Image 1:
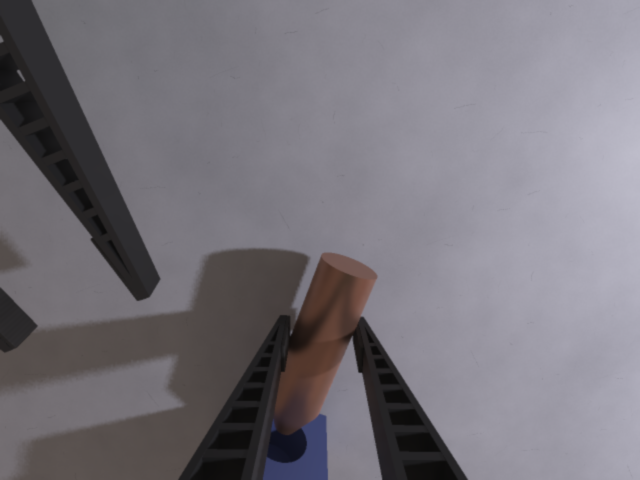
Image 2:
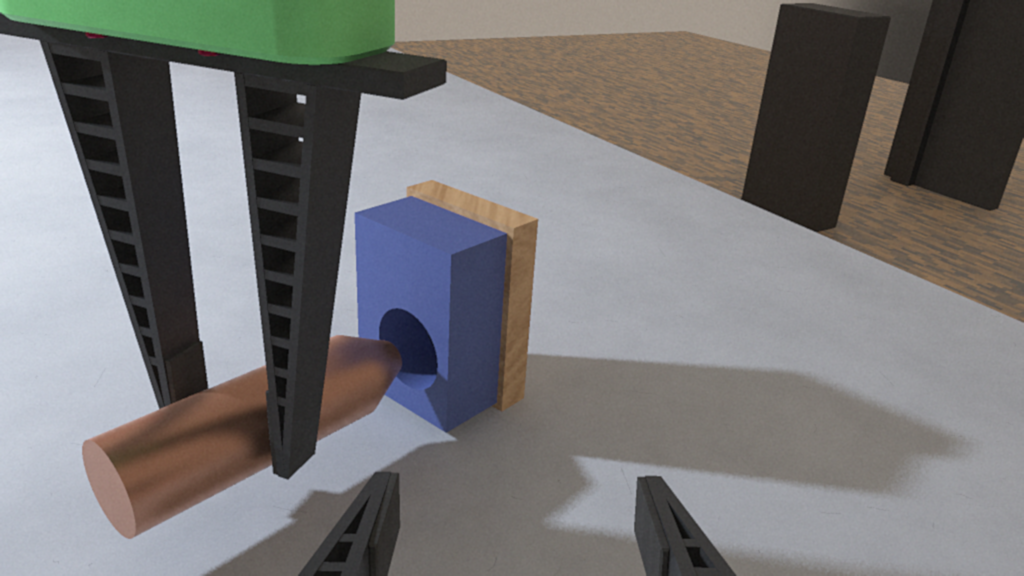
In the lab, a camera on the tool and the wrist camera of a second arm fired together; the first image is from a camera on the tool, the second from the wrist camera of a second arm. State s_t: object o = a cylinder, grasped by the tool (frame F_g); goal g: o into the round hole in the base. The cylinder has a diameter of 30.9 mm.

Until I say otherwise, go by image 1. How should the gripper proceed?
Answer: It's lined up and straight, so slide it straight in.
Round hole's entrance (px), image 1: [280, 436]
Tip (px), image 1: [284, 425]
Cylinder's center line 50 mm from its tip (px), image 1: [313, 354]
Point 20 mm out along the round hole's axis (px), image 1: [291, 409]
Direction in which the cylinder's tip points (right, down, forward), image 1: [-0.34, 0.91, 0.23]
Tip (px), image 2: [390, 356]
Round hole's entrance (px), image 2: [407, 349]
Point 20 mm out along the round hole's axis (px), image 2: [366, 368]
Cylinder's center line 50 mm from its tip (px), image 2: [275, 410]
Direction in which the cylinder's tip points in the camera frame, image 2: [0.65, -0.30, 0.69]
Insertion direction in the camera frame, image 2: [0.65, -0.30, 0.69]
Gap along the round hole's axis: 9 mm
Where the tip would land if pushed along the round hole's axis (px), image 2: [407, 348]
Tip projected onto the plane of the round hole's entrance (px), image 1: [280, 437]
